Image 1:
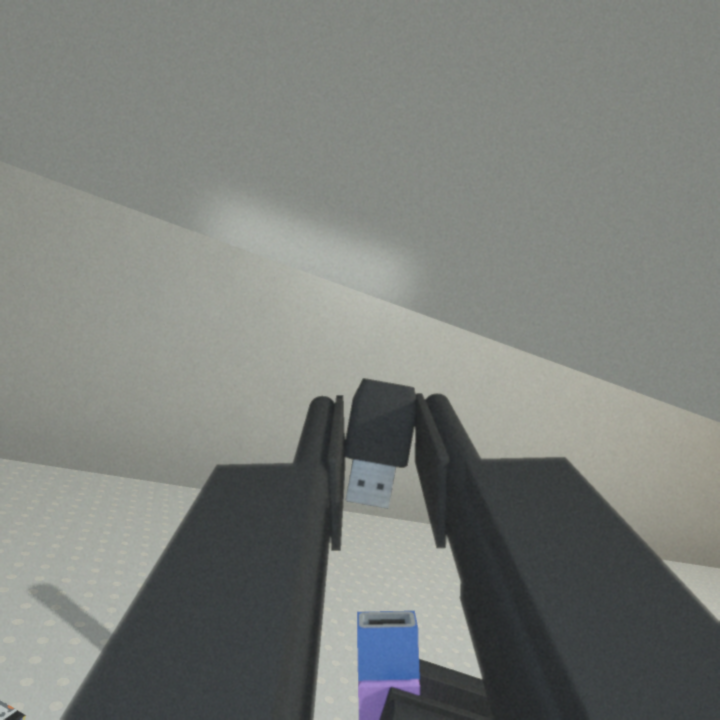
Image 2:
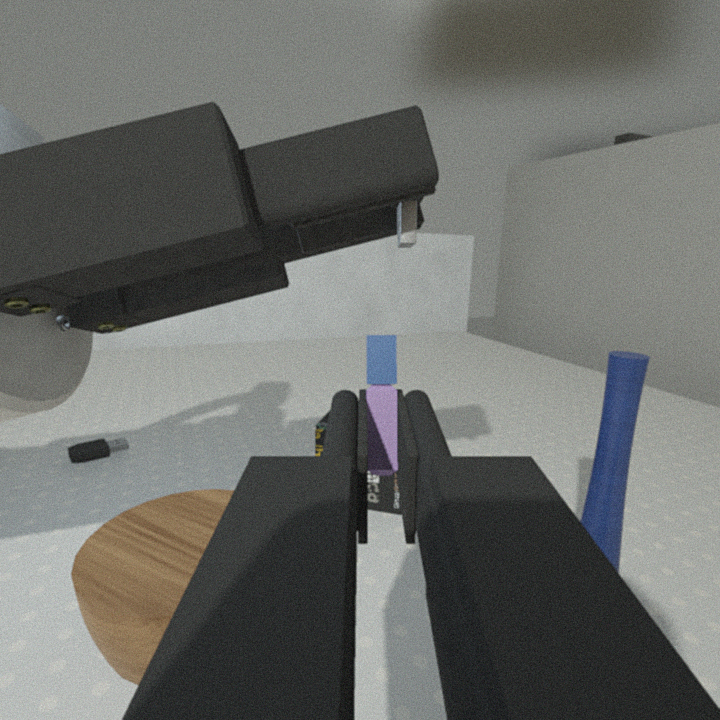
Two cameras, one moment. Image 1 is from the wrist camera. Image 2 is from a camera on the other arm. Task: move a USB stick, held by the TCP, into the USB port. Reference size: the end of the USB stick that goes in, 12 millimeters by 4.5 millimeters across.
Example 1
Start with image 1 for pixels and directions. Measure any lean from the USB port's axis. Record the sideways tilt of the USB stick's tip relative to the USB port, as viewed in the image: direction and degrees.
Left, 11.3°
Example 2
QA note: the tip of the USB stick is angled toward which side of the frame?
Left
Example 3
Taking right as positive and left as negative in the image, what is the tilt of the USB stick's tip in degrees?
-11.3°
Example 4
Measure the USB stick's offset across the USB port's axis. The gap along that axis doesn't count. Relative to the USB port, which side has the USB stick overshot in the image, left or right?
Left
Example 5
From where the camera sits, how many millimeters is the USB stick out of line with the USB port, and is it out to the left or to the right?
4.7 mm, to the left
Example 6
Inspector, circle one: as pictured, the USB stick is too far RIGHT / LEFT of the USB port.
Left
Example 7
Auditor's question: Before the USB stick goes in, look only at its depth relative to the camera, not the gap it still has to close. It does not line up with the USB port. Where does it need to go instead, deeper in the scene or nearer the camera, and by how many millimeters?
Nearer the camera, 7.8 mm
